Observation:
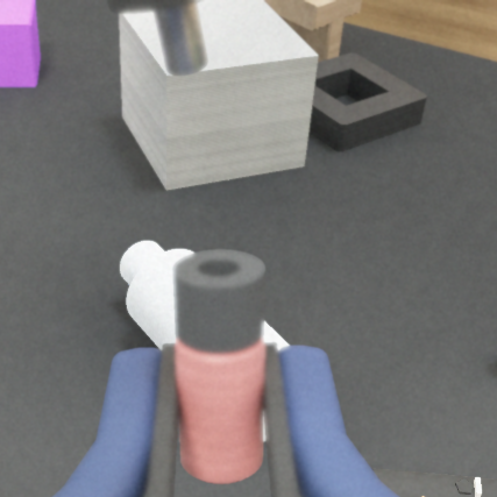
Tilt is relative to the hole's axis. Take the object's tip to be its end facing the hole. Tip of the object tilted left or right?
Right

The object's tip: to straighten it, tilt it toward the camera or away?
Toward, by 10°.

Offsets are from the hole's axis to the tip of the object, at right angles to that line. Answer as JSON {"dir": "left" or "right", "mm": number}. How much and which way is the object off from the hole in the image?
{"dir": "left", "mm": 2}
